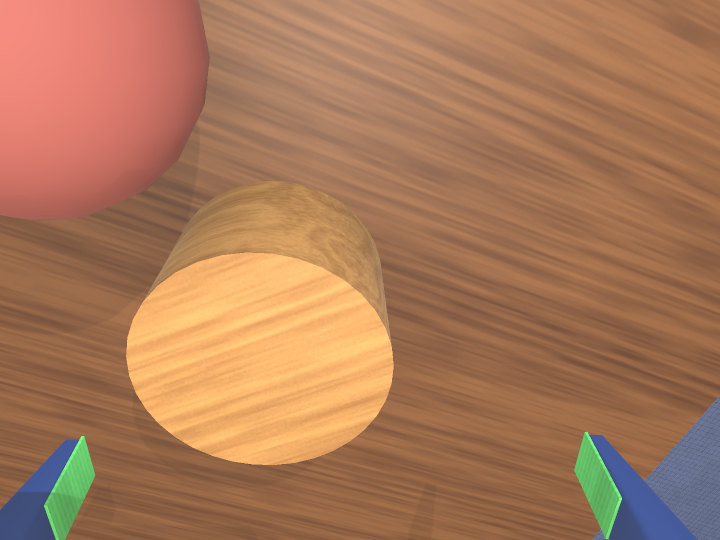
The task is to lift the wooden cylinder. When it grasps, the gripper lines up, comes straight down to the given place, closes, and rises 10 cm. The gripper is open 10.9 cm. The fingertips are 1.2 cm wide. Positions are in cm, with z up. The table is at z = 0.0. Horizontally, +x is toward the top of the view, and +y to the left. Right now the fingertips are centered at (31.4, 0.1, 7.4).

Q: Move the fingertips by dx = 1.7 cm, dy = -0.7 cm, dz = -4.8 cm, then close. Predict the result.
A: A finger hits the wooden cylinder on the way in.

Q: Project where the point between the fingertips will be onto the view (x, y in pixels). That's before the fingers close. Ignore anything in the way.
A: (362, 282)

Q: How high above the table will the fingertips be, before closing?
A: 2.7 cm

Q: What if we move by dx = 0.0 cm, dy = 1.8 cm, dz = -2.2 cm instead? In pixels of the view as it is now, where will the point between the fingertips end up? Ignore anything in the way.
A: (269, 389)

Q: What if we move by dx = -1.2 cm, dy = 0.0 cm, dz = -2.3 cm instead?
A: (339, 419)

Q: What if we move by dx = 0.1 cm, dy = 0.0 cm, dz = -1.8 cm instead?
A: (338, 396)
